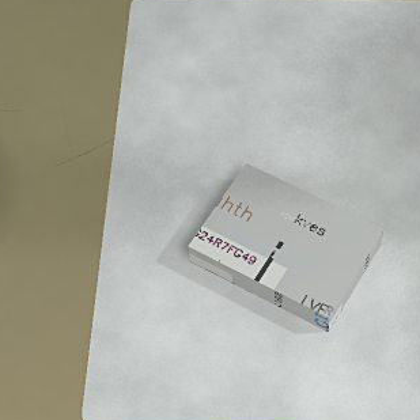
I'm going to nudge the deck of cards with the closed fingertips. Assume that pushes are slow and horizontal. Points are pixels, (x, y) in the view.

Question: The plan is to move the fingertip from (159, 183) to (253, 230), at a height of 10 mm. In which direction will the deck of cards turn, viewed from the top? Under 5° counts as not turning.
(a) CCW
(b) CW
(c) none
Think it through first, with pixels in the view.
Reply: In the view, it goes mostly right.
The center of mass is at (286, 245).
The push's line passes through the center of mass.
Pushing right, through the center of mass, slides it with almost no turn.
Answer: c
